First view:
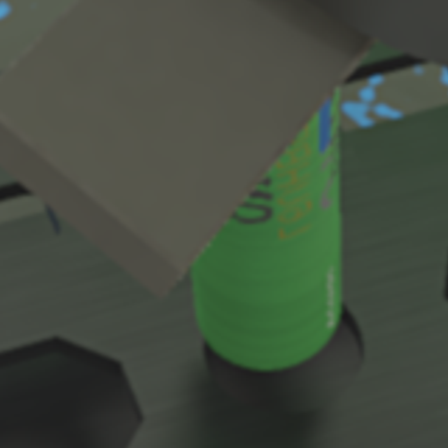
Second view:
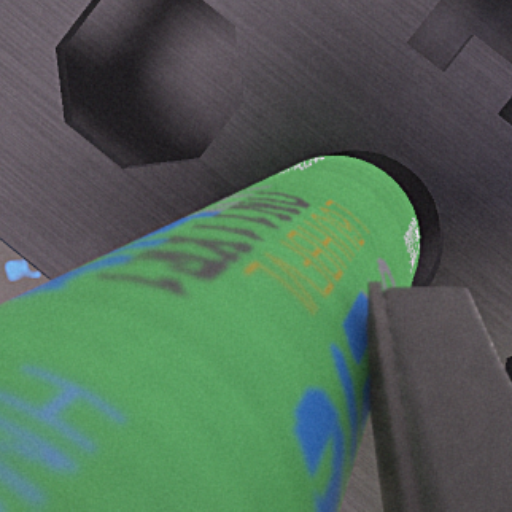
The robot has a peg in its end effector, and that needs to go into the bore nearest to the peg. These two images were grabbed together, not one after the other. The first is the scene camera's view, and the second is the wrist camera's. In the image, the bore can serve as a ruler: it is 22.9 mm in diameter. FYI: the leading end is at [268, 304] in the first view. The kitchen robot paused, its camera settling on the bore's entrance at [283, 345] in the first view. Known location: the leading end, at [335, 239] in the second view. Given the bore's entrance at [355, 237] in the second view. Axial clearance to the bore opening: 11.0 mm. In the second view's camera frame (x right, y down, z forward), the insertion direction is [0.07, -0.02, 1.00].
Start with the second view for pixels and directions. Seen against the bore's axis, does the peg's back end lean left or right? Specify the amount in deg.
left, 8 degrees
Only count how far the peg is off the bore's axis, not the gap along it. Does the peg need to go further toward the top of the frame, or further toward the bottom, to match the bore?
Further toward the bottom
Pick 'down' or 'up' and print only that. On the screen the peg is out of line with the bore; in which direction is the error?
up
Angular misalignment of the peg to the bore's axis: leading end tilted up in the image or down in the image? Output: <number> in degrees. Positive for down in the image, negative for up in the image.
+1
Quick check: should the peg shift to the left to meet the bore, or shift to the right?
It should shift to the right.
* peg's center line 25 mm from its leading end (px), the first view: [262, 206]
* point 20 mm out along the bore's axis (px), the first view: [292, 257]
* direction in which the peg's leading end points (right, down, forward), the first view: [0.00, 0.64, 0.76]
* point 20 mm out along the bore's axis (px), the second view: [358, 271]
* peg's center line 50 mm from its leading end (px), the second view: [223, 366]
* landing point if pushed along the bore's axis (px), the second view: [335, 223]
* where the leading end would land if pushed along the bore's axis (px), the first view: [263, 351]
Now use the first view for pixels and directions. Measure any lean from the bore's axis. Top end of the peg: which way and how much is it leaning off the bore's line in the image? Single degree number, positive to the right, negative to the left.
-4°
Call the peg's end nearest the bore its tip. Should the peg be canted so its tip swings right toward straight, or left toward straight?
Left
